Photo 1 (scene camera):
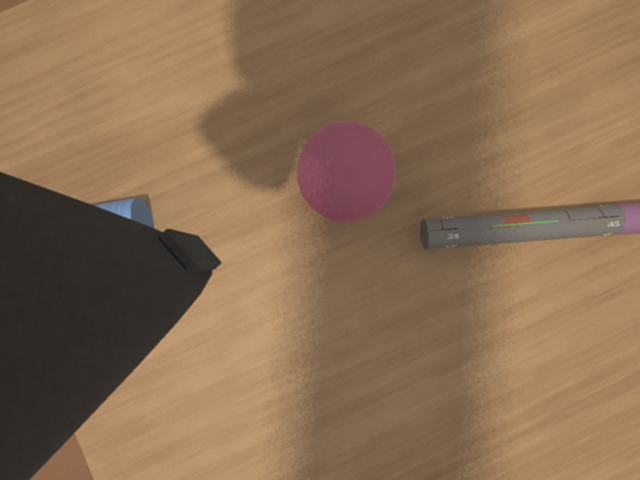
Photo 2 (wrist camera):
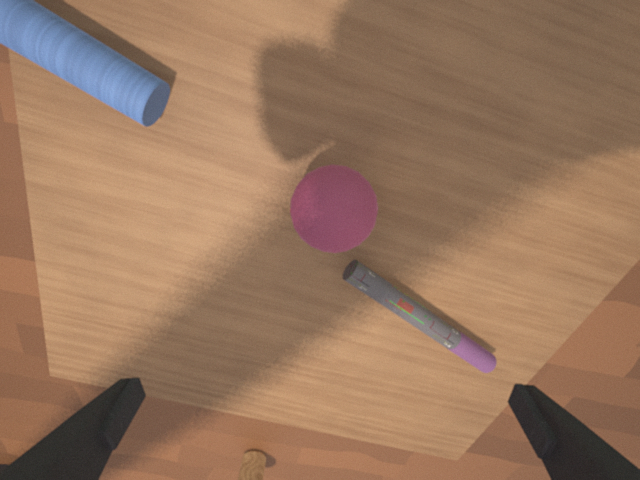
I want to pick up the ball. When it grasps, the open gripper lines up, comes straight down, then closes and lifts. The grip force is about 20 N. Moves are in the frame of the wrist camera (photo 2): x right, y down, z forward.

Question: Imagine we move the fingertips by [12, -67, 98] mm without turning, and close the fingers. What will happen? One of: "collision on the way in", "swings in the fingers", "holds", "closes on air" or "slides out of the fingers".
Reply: holds

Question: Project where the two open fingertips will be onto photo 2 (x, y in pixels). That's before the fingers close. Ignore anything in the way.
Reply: [258, 192] and [428, 193]

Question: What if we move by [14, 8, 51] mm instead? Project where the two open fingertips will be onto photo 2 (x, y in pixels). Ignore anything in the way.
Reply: [242, 351] and [471, 354]

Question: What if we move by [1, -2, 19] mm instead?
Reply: [178, 354] and [478, 358]

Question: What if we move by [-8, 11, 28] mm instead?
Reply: [165, 379] and [440, 384]

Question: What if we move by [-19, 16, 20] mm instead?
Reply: [120, 407] and [417, 413]
